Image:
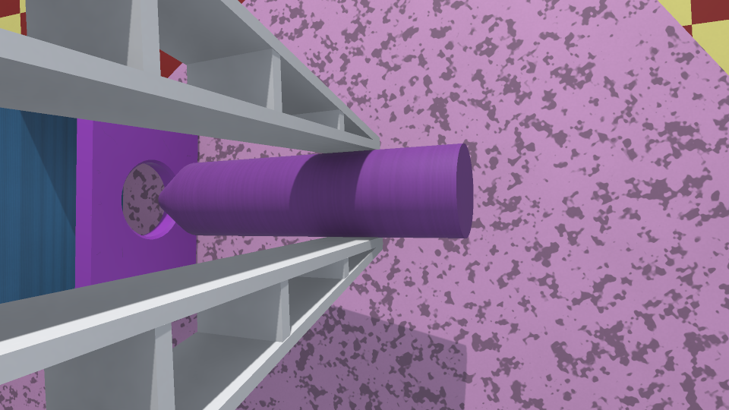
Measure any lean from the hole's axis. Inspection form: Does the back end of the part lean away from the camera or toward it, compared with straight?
The back end leans 7° toward the camera.

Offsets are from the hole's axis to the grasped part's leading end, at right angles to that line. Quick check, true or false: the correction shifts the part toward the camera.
False

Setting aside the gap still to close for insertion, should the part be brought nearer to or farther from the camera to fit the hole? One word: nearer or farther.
farther

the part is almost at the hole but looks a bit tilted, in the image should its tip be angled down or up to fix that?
its tip should be angled up.
